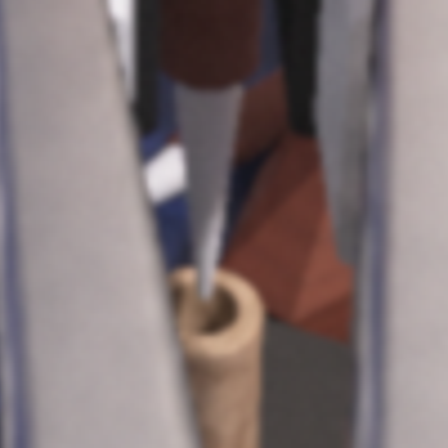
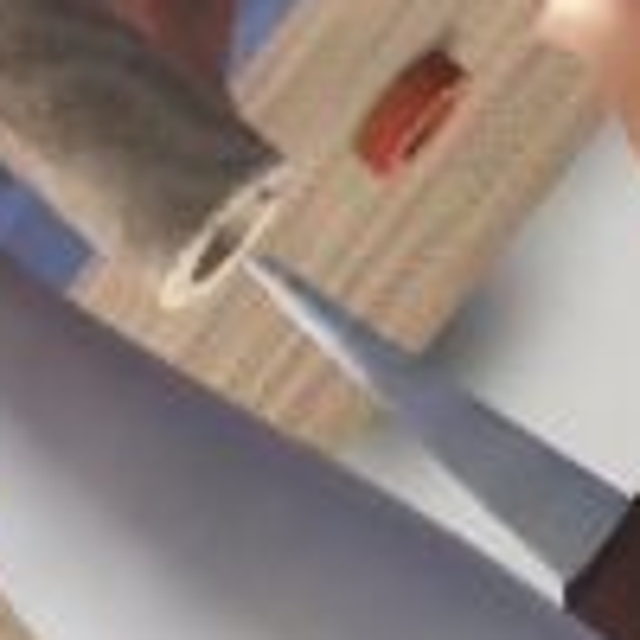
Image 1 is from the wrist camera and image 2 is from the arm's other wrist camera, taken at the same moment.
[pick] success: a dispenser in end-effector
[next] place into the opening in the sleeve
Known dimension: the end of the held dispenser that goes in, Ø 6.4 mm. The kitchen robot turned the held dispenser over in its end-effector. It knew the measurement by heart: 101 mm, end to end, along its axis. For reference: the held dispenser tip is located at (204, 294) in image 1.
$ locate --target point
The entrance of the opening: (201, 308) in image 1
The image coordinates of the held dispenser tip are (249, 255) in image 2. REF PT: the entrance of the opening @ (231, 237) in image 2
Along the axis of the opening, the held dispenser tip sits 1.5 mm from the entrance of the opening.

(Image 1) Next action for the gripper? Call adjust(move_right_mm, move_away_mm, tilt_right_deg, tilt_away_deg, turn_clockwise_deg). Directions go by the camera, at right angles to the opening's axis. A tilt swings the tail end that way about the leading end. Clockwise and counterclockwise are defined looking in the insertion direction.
adjust(-0.2, -0.3, 0, 0, 0)
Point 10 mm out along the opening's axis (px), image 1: (203, 226)
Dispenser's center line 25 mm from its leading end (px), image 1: (208, 78)
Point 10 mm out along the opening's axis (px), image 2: (360, 347)
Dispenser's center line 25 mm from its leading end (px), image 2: (582, 528)
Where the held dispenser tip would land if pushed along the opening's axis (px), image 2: (231, 239)
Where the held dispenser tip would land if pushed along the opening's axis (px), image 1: (204, 305)
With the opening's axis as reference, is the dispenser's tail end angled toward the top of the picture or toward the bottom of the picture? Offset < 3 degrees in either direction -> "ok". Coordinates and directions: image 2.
ok
